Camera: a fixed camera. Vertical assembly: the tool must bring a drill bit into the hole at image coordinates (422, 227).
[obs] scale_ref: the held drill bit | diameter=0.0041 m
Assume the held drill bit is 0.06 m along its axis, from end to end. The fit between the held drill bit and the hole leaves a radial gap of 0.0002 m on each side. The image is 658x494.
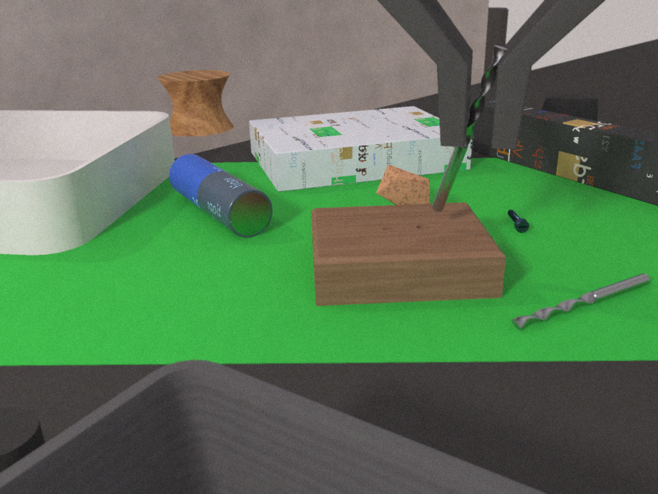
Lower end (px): (436, 209)
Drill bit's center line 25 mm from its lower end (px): (460, 149)
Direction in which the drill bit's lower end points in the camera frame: [-0.21, 0.75, 0.62]
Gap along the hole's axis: 7.6 mm
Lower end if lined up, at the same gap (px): (423, 207)
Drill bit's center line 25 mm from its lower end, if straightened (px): (440, 140)
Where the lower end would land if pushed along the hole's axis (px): (435, 228)

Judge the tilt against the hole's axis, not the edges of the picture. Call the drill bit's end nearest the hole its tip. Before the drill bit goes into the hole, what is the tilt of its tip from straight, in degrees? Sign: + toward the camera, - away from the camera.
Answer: -13°

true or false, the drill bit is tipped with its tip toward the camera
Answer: false

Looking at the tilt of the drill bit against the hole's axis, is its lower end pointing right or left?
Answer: Left

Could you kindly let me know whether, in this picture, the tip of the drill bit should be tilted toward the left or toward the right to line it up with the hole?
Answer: The tip should be tilted toward the right.

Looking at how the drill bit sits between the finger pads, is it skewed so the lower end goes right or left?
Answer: Left

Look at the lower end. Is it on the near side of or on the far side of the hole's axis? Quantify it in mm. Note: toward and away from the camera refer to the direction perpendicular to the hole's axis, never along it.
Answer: 1.0 mm to the near side

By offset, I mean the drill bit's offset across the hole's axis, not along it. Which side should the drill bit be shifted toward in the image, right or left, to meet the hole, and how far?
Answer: Left, 4.8 mm
